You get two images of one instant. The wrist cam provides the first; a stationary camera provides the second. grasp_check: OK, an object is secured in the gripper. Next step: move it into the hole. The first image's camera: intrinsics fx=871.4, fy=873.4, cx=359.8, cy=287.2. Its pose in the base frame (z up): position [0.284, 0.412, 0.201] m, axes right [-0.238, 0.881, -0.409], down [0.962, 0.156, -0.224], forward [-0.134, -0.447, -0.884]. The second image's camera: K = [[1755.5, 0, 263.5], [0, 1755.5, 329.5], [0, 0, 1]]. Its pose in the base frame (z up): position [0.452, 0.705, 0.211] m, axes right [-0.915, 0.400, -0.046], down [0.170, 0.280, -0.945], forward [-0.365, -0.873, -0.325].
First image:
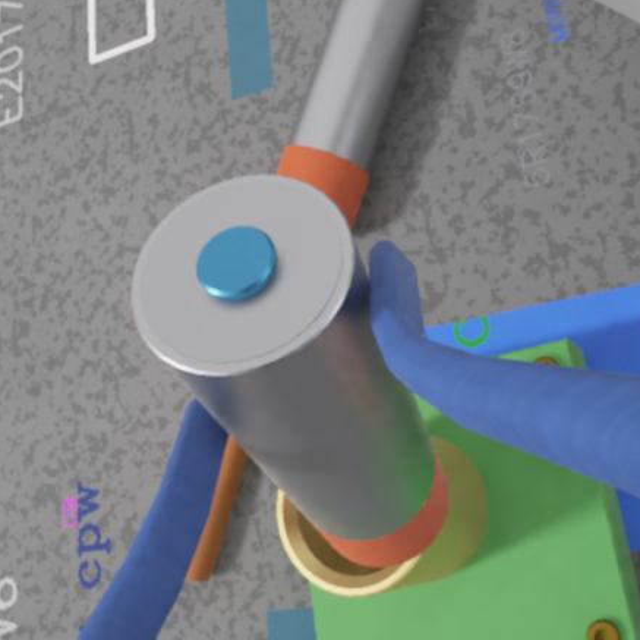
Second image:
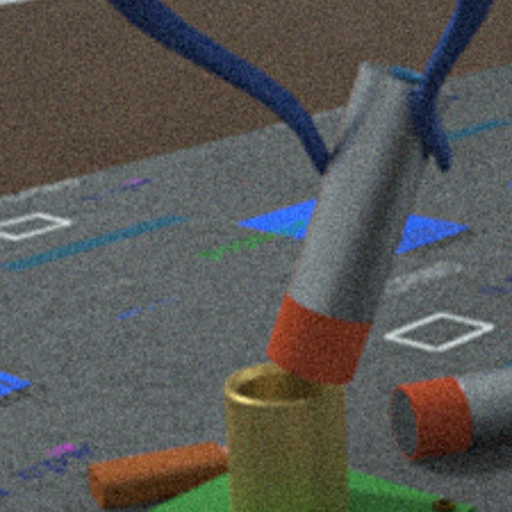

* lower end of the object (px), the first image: (382, 499)
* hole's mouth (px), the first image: (350, 506)
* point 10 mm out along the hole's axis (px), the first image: (323, 506)
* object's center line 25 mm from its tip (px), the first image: (348, 443)
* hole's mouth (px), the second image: (284, 381)
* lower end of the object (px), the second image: (309, 366)
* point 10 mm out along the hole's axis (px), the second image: (282, 341)
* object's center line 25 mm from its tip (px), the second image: (343, 266)
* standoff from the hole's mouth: 0.006 m
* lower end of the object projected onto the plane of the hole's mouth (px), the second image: (310, 389)
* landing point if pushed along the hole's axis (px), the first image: (396, 499)
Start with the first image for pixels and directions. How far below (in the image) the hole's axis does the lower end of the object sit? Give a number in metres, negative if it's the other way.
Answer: -0.001
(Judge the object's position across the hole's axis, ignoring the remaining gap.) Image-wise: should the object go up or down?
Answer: Down
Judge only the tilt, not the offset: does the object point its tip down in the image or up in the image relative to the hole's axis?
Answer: down
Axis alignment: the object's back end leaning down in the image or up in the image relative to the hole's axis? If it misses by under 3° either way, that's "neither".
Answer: up
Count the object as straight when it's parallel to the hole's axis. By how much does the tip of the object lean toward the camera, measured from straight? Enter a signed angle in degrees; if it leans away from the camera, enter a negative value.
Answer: -12°
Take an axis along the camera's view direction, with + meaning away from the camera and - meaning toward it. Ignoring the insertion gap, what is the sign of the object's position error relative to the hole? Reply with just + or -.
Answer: -
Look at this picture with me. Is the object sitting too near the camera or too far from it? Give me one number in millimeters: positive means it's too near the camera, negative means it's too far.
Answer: +8 mm
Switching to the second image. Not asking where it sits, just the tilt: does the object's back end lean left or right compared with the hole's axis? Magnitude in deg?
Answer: 20° right
